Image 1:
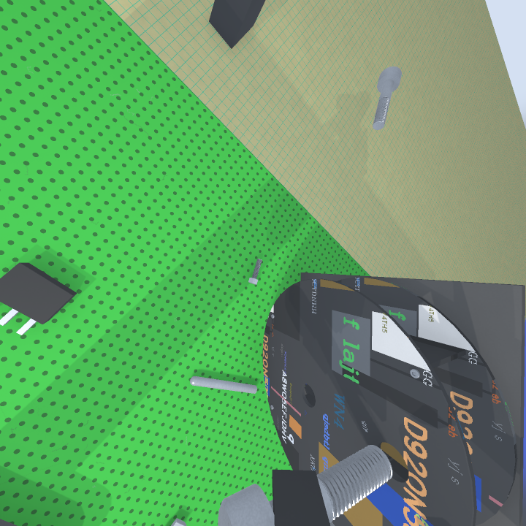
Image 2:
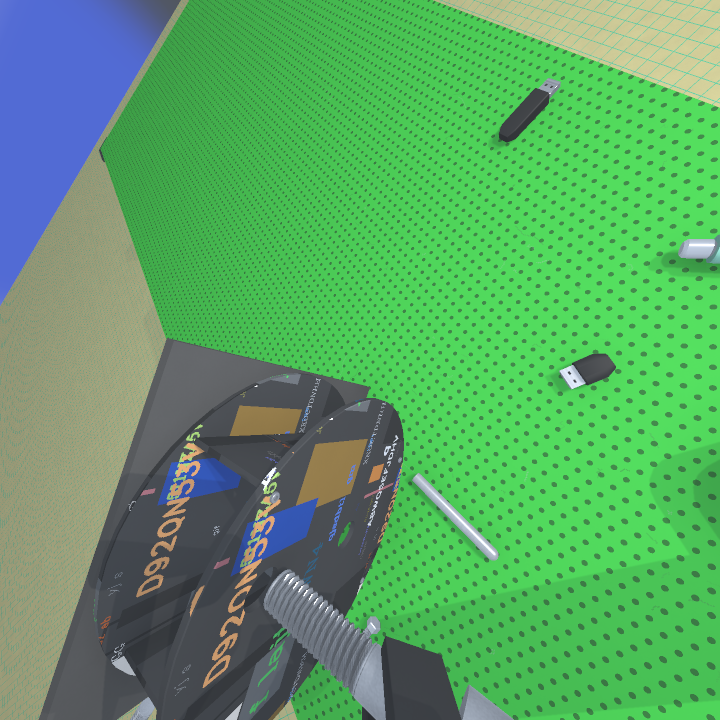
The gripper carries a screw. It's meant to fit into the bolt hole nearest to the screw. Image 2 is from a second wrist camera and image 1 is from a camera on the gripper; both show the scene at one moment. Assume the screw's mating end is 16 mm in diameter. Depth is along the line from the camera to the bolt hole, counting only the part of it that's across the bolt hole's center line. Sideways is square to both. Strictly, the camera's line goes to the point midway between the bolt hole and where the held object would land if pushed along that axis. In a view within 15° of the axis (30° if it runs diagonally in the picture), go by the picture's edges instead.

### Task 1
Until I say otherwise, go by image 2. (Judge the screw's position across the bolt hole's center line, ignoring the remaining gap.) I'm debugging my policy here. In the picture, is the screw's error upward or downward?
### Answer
Upward

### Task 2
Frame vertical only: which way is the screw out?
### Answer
Toward the top

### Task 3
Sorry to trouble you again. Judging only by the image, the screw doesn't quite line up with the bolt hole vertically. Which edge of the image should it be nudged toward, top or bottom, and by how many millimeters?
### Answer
Bottom, 3.9 mm

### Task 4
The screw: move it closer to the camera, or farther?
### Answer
Closer

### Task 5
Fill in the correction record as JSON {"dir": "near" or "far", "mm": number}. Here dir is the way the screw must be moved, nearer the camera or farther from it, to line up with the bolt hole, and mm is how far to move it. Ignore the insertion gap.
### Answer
{"dir": "near", "mm": 2.2}
